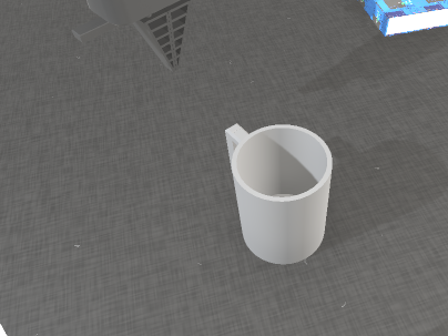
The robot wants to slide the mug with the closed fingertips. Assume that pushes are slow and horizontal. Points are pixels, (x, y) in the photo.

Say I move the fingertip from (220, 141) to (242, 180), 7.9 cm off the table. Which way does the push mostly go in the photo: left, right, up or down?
down

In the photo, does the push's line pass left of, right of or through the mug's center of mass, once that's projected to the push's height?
Left of it

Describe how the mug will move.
It slides, and turns counterclockwise by about 30° (seen from above).
